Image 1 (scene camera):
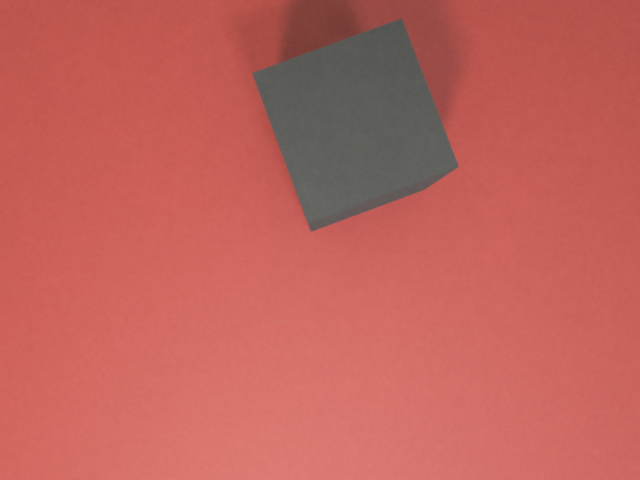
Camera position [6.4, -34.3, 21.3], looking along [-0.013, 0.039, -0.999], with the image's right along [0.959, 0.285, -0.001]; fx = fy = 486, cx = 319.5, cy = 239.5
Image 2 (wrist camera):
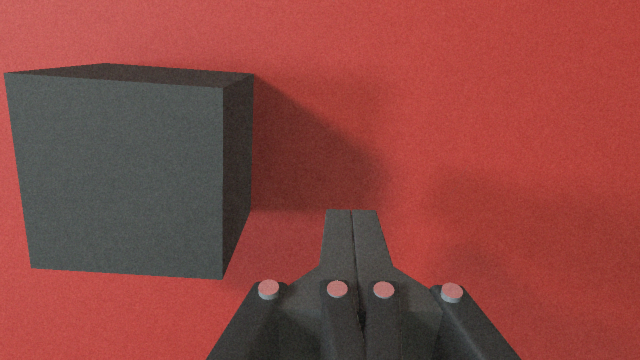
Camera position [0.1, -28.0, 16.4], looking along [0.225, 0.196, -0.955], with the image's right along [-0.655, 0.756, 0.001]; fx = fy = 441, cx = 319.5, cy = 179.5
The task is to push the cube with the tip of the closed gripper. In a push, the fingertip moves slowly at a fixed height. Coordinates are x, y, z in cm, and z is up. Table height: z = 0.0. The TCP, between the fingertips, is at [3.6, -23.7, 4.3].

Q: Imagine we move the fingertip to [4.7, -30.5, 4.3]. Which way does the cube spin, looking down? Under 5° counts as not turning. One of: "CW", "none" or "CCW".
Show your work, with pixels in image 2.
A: The push goes from [349, 234] to [137, 110].
In image 2, it goes mostly left.
The center of mass is at [156, 158]. Projected to the push's height, it's at [136, 173].
The push's line passes above the center of mass.
Pushing left, above the center of mass, turns it counterclockwise.
Answer: CCW
